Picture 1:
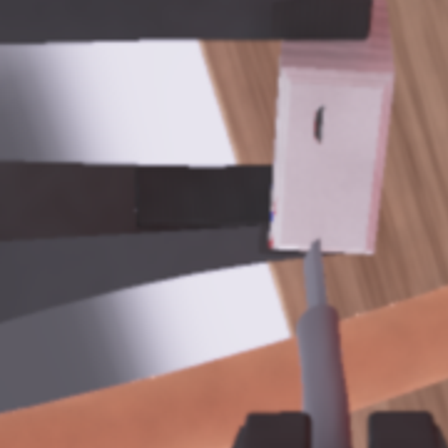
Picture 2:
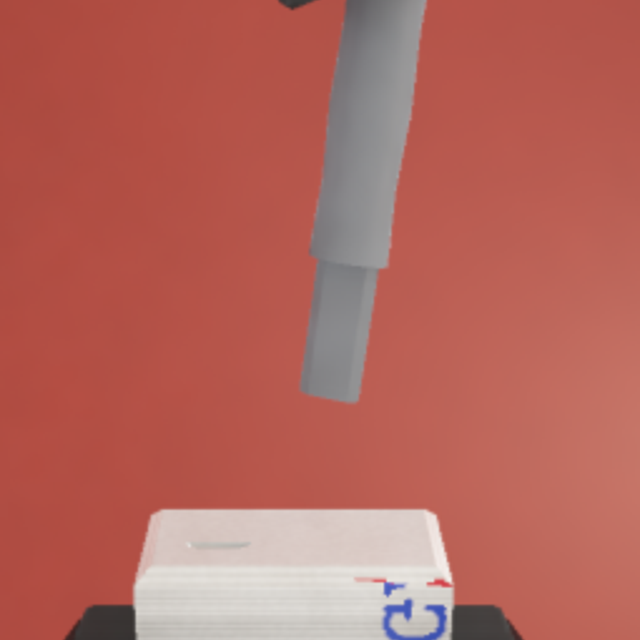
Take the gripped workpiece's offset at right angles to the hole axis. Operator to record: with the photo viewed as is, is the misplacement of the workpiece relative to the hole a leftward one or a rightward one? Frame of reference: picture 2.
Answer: Rightward
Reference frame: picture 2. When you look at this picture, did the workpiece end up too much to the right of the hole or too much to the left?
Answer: right
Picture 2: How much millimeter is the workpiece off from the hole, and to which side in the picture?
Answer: 11 mm to the right
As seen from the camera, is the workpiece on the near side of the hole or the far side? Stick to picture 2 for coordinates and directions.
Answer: near
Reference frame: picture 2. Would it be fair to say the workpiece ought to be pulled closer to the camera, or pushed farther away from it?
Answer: pushed
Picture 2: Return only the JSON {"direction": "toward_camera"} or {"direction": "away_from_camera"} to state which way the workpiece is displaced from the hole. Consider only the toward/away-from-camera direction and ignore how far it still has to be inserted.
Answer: {"direction": "toward_camera"}
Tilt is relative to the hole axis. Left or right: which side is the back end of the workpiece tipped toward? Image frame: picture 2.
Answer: Right
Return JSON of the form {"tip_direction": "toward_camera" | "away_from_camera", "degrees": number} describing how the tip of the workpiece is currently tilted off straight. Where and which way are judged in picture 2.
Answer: {"tip_direction": "toward_camera", "degrees": 5}
